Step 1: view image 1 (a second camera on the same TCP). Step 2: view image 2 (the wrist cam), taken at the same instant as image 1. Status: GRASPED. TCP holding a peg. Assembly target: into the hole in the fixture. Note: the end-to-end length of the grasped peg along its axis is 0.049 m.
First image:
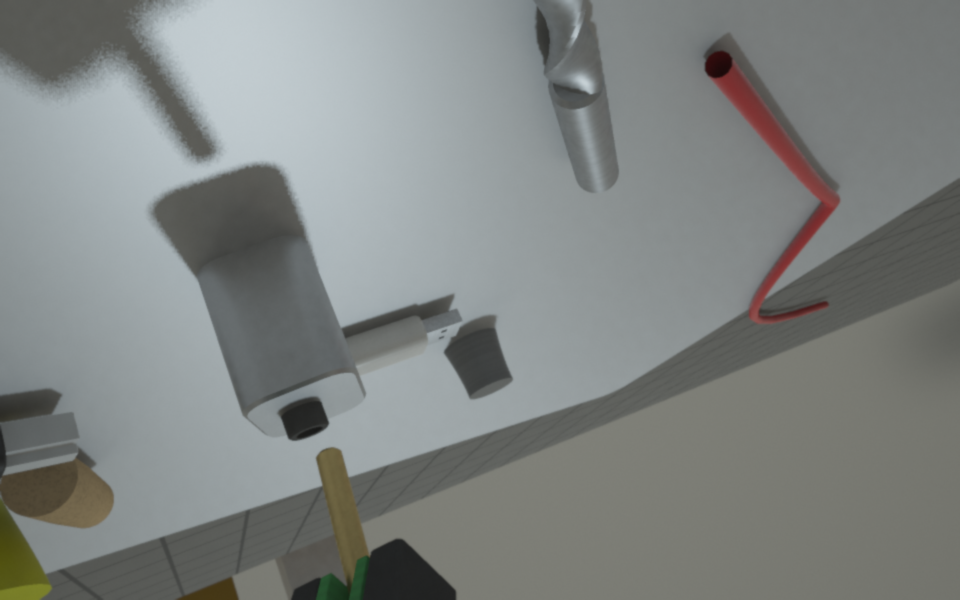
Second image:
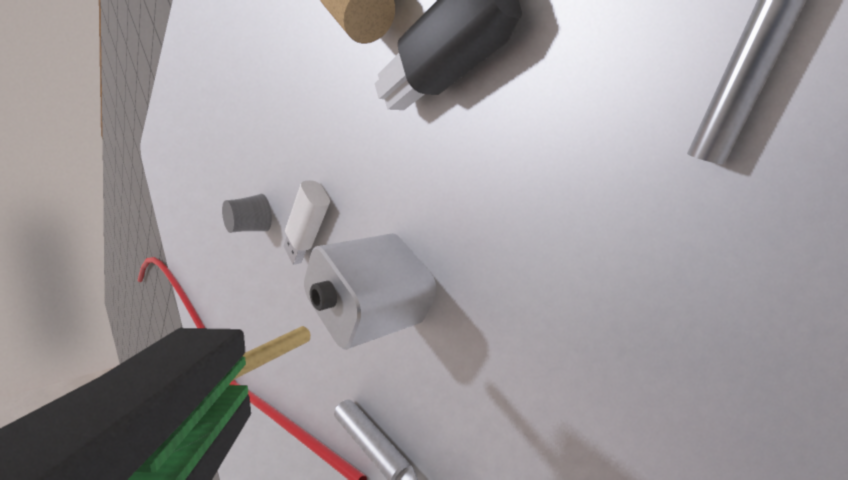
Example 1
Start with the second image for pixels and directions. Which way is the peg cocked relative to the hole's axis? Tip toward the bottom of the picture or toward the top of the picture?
up

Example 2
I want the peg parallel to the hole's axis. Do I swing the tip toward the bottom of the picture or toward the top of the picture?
down

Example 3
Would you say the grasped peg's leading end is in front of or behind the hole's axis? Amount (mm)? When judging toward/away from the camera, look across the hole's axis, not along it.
3.3 mm in front

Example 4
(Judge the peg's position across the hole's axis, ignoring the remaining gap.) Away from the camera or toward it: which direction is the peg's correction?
Away from the camera.

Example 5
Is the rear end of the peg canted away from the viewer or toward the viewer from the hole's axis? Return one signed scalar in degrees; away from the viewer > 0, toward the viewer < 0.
-11
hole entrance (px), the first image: (309, 432)
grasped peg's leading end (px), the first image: (327, 451)
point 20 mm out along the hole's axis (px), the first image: (344, 529)
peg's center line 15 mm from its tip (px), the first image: (347, 529)
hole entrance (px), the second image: (315, 297)
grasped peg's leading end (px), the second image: (306, 333)
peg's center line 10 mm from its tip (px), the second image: (277, 347)
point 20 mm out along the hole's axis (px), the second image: (249, 314)
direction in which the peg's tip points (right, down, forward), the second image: [0.58, -0.22, 0.79]
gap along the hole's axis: 6.9 mm
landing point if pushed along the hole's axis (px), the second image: (328, 326)
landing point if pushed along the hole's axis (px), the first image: (315, 417)
